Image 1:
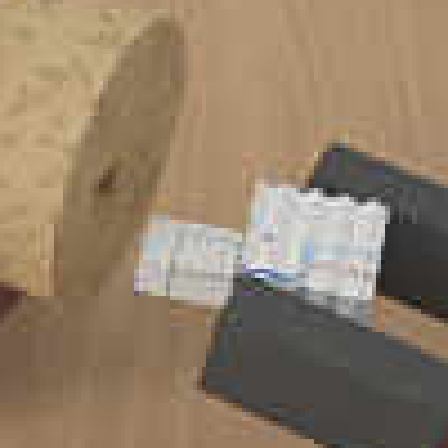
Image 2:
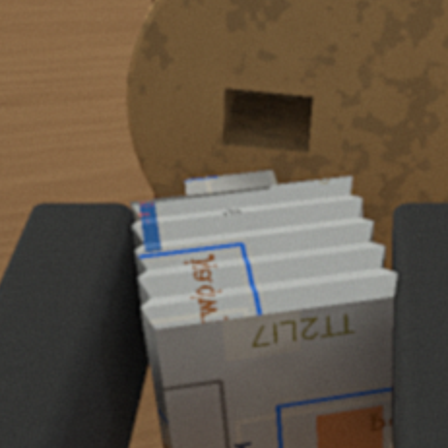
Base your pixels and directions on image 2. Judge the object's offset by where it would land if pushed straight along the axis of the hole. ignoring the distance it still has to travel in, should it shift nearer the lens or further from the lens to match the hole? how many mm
nearer the lens, 6.9 mm
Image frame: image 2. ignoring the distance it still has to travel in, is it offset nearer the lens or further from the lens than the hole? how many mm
further from the lens, 6.9 mm
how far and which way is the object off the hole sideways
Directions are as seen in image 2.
2.7 mm left
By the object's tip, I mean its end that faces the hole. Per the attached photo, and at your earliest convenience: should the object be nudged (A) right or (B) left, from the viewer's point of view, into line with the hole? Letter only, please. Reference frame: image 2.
A
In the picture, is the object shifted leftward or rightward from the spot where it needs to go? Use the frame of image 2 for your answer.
It's shifted leftward.
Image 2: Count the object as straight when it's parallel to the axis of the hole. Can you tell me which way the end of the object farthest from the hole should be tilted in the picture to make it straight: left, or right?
Left
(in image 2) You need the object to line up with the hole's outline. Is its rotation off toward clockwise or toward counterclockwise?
It's off toward counterclockwise.
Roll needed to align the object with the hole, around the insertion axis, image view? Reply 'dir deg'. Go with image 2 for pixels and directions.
cw 6
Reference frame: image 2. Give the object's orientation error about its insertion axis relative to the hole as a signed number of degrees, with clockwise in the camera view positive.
-6°
